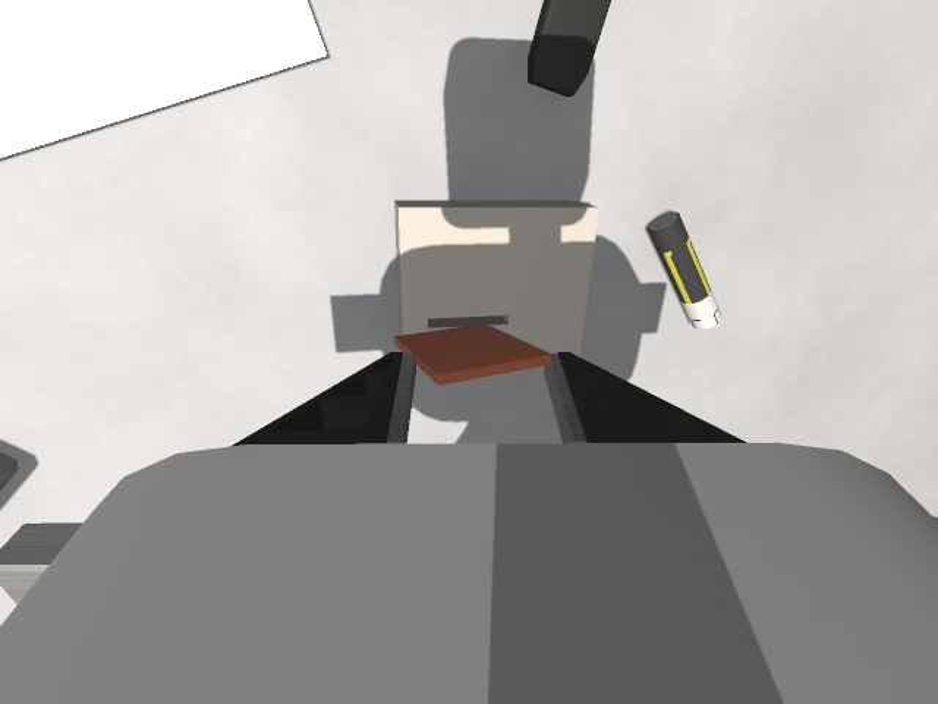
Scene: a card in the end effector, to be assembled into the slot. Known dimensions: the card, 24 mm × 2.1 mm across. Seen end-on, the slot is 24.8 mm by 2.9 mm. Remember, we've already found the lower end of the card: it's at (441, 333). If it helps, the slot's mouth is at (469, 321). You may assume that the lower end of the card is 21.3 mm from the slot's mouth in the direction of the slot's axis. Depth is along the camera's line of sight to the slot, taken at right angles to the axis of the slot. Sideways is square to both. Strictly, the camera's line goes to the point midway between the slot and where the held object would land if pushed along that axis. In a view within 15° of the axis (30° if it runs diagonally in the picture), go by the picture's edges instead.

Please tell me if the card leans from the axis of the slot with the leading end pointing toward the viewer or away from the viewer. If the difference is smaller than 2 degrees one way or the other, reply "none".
away

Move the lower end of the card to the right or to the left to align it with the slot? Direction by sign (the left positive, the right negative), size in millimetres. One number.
-8.2

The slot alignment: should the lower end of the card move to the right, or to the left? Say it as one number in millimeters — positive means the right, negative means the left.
8.2

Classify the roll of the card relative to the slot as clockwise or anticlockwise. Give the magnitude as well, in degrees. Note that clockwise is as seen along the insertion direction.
anticlockwise, 2 degrees

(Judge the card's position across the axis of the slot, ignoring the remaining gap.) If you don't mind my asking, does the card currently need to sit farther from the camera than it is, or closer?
farther

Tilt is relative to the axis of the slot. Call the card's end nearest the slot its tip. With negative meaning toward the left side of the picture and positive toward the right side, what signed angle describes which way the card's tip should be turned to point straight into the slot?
+14°

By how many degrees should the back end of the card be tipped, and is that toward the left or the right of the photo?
14°, toward the left.

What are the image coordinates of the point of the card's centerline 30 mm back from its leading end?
(494, 366)

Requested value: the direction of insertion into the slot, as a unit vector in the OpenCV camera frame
[-0.20, -0.41, 0.89]

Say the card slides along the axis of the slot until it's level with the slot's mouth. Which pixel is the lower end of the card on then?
(430, 306)

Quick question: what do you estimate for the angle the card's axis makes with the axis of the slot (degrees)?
14 degrees
